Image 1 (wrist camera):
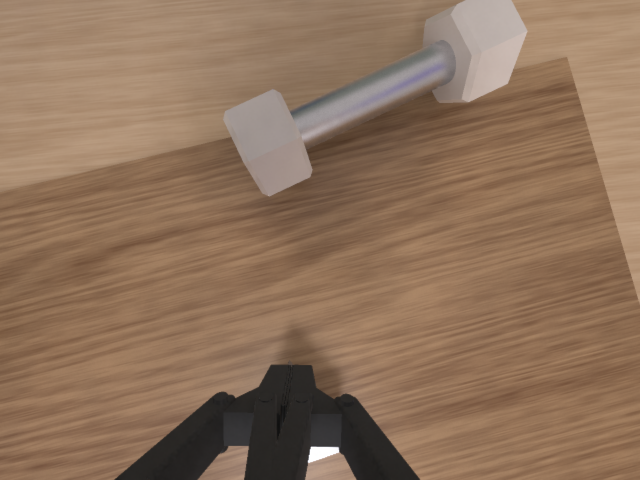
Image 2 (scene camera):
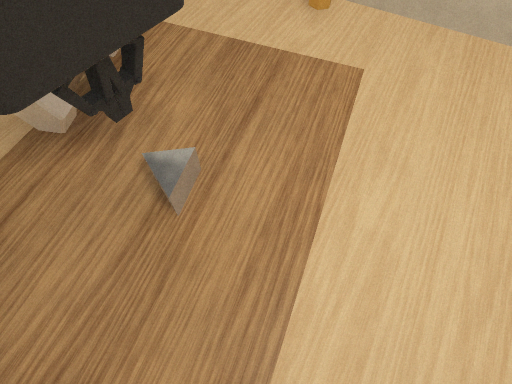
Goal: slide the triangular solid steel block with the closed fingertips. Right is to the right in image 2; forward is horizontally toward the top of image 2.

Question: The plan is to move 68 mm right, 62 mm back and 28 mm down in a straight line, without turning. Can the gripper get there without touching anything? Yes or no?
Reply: Yes
